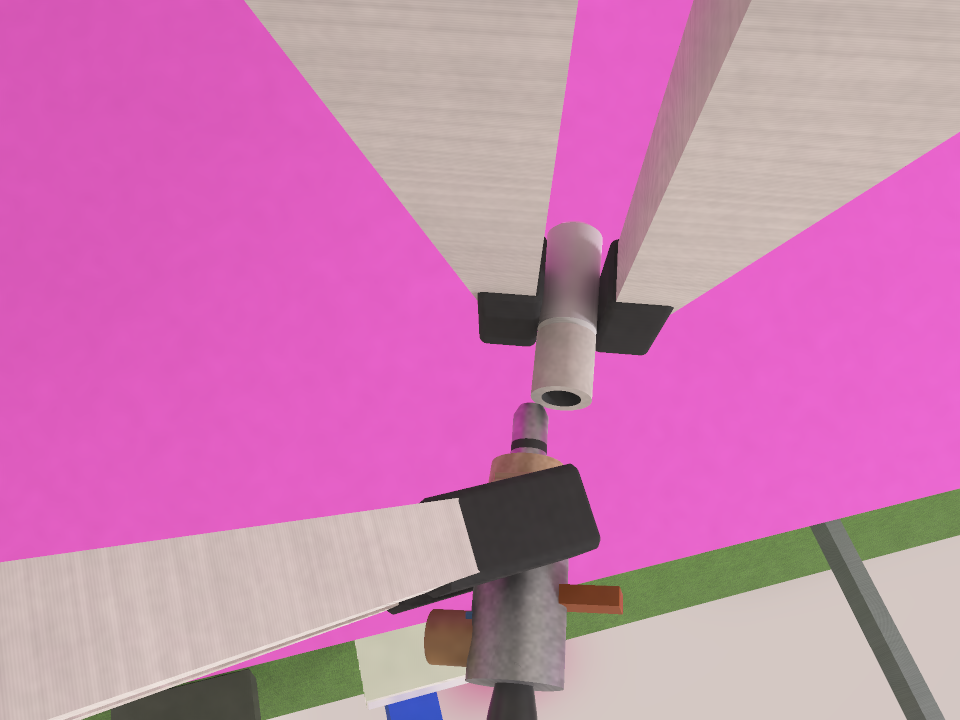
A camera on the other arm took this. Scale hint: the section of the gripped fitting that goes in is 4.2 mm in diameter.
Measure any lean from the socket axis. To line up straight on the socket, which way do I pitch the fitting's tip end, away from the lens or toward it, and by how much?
Toward the lens, 1.6°
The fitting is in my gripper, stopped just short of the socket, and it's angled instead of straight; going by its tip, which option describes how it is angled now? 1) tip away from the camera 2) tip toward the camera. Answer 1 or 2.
1
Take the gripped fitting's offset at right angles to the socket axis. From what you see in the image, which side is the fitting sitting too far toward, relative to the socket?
The left
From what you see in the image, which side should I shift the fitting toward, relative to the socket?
The right
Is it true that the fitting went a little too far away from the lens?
Yes
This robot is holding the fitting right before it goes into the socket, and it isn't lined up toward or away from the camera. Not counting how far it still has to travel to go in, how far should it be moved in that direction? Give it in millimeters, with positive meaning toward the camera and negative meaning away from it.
+0.9 mm
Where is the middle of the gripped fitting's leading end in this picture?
[531, 407]
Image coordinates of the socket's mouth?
[561, 398]
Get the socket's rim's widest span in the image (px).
40
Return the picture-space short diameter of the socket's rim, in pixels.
16
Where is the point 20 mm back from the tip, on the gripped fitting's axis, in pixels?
[521, 573]
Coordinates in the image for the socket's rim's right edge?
[581, 400]
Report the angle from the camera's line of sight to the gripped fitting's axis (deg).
66.2
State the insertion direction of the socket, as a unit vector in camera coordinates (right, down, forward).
[0.12, -0.90, 0.43]
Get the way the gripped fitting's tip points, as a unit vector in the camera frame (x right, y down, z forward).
[0.09, -0.89, 0.45]
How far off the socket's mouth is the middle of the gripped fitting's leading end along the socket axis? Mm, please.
1.2 mm
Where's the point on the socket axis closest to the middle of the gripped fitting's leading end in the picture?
[560, 407]
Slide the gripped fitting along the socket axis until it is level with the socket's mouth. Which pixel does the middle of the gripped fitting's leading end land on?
[532, 398]
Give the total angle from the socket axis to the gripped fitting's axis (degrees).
2.6
